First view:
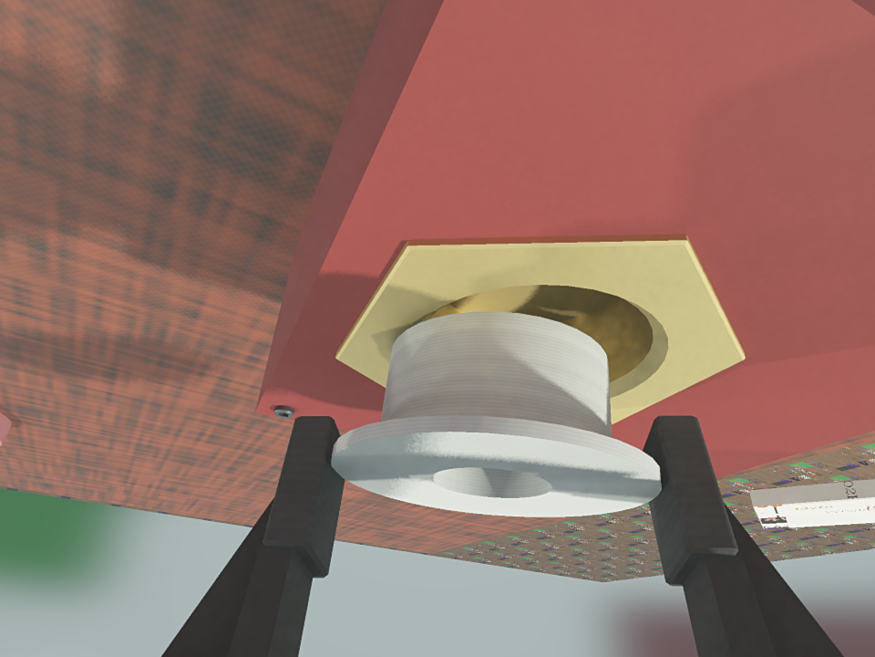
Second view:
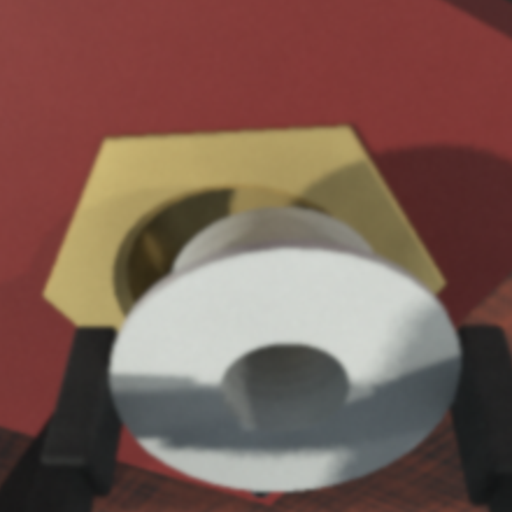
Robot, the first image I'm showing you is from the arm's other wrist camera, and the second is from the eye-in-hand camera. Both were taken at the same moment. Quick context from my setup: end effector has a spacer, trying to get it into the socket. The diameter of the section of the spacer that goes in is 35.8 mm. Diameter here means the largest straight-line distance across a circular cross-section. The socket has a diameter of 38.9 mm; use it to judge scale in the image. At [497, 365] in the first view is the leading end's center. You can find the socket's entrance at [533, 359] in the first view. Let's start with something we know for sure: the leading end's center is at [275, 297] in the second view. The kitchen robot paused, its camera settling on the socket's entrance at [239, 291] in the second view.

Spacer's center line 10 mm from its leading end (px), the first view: [494, 422]
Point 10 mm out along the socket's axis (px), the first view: [535, 415]
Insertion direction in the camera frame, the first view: [0.05, -0.85, 0.52]
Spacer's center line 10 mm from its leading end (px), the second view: [279, 340]
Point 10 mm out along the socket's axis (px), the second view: [237, 335]
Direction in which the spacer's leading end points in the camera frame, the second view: [-0.01, -0.56, 0.83]
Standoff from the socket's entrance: 1.4 mm
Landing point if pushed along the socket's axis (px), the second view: [274, 292]
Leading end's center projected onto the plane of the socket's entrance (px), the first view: [497, 358]
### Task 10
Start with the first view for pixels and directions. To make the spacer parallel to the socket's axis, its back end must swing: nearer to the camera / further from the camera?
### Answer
Nearer
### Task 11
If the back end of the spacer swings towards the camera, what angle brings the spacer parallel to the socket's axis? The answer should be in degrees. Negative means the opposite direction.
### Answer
3
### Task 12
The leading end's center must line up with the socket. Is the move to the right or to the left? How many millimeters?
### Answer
6.0 mm right
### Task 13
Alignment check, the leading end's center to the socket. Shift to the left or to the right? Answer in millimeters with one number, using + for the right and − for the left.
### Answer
6.0
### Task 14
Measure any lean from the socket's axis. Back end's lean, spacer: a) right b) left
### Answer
b
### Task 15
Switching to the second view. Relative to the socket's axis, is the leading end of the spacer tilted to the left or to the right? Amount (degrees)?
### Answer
3° left
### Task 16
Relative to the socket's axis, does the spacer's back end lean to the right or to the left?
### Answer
Right
